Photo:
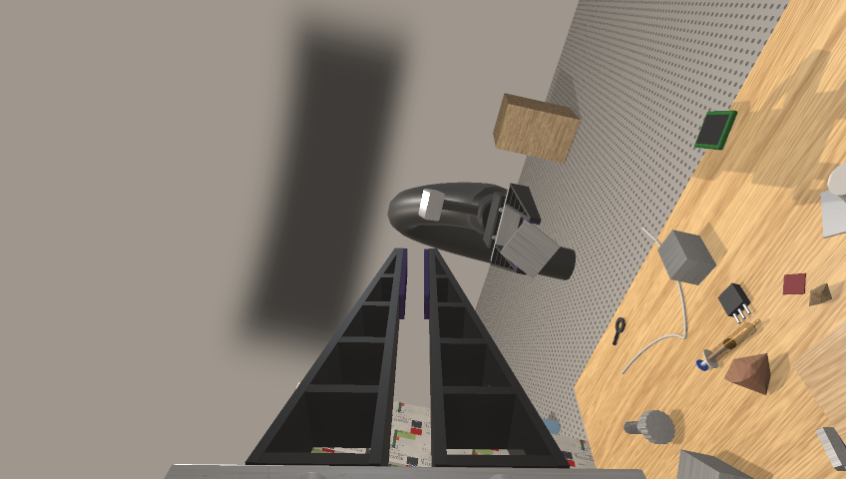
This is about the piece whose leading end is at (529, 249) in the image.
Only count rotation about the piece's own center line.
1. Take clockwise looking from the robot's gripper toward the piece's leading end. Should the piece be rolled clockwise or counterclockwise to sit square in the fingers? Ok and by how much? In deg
clockwise, 24°
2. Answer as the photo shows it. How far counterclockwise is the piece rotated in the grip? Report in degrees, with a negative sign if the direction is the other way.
-24
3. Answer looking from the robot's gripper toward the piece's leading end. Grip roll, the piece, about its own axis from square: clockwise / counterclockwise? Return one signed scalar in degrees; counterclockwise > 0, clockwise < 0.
24
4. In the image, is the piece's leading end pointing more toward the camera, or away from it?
toward
